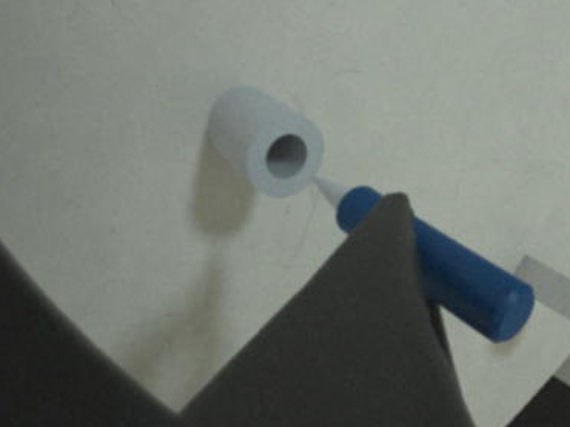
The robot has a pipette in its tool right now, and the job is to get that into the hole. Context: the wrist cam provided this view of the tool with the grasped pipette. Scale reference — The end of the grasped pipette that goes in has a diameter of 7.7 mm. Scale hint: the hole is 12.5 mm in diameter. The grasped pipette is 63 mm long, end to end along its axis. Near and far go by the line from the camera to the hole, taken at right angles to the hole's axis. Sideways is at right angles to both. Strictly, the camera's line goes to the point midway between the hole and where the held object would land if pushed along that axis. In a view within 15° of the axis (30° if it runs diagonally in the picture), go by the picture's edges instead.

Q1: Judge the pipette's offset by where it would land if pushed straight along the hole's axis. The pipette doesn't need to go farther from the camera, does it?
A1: No, it doesn't.
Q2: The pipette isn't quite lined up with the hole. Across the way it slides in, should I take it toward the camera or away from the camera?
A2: toward
